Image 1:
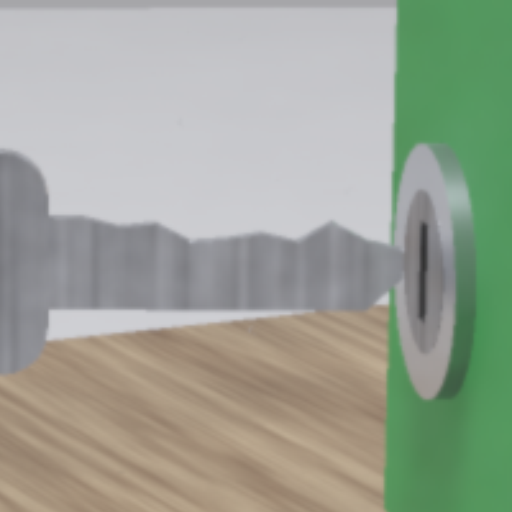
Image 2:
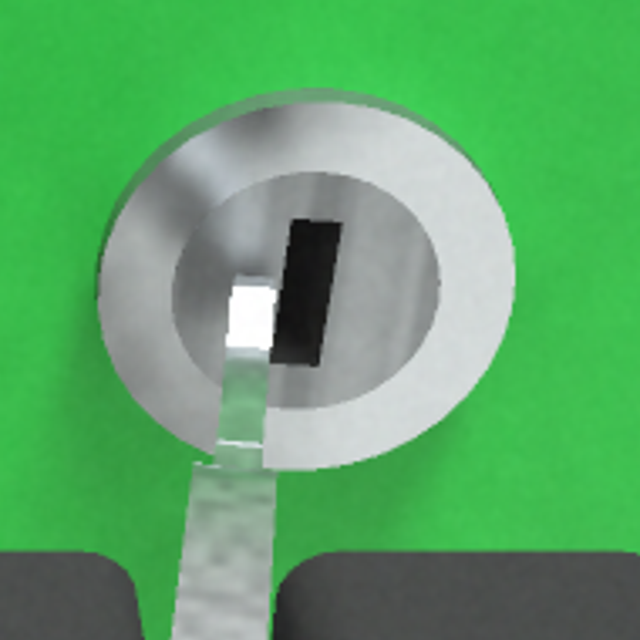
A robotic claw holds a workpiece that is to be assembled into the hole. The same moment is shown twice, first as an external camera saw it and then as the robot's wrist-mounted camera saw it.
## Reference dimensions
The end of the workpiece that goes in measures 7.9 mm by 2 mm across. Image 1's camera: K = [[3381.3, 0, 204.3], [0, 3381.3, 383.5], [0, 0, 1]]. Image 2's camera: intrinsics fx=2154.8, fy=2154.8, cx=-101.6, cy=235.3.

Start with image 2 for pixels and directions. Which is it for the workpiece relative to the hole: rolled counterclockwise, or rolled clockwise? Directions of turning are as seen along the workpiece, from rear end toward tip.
Counterclockwise
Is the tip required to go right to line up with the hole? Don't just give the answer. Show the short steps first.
Tip at [253, 296], hole at [305, 293]
Gap along the axis ≈ 1.2 mm
Pushed straight in, it lands at [251, 286]
Its miss has a component of 50.4 px left
Scale that way ≈ 19.52 px/mm
Offset = 50.4 / 19.52 = 2.6 mm
Answer: Yes
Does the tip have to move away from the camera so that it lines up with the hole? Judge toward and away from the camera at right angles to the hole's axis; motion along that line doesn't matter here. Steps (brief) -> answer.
Image 2: tip at [253, 296], hole at [305, 293]
Image 1: tip at [402, 262], hole at [423, 272]
Let g be the gap along the axis, d the offset away from image 2's camera, and s the offset to the right in image 2
s ≈ -2.6 mm
In image 2 it looks -0.5 mm out along the axis: 0.47 g + 0.88 d + 0.02 s = -0.5
In image 1 it looks 1.8 mm out along the axis: 0.97 g - 0.03 d - 0.23 s = 1.8
Solving: g = 1.2 mm, d = -1.2 mm
Answer: Yes
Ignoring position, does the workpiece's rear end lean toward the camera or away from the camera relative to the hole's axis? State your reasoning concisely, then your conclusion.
Tip at [253, 296]
20 mm back along its center line: [234, 502]
If it were straight, that would be at [304, 509]
The difference has a component of 19.5 px toward the camera
At about 19.65 px/mm, that's 19.5 / 19.65 = 1.0 mm
Its rear end leans asin(1.0 / 20) = 3° that way, so its tip points away from the camera
Answer: Toward
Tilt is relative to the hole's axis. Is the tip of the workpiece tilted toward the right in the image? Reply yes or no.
yes
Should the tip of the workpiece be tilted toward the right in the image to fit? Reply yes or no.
no
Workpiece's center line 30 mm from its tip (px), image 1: [46, 262]
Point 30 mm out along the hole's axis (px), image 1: [68, 282]
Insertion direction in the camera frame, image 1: [0.98, -0.03, 0.17]
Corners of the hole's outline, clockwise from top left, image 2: [291, 218], [342, 221], [318, 366], [268, 363]
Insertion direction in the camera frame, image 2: [0.04, -0.43, 0.90]
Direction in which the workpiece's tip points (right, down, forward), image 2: [0.19, -0.42, 0.89]
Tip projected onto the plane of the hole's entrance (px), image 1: [415, 262]
